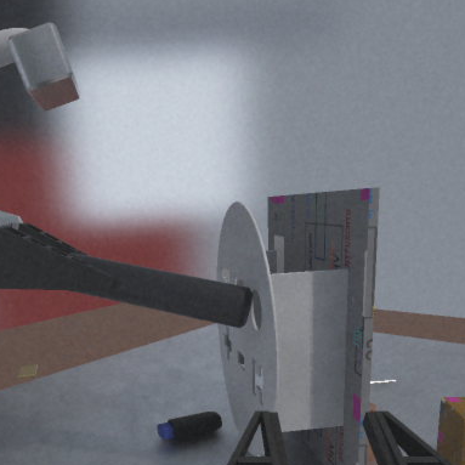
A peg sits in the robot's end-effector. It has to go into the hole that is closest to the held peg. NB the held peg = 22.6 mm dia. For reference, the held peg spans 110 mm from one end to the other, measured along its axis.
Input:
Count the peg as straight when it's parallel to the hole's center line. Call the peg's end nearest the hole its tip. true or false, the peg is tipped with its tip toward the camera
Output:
true
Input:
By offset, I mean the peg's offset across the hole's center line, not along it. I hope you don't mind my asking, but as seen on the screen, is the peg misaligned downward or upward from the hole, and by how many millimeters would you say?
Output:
Upward, 1 mm
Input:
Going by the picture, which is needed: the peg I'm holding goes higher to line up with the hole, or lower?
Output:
lower
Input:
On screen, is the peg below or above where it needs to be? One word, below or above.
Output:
above
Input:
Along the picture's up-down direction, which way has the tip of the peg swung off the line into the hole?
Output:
Downward
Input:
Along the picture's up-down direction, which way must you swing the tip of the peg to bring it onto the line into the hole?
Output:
Upward
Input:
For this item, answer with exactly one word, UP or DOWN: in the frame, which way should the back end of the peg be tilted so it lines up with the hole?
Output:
DOWN
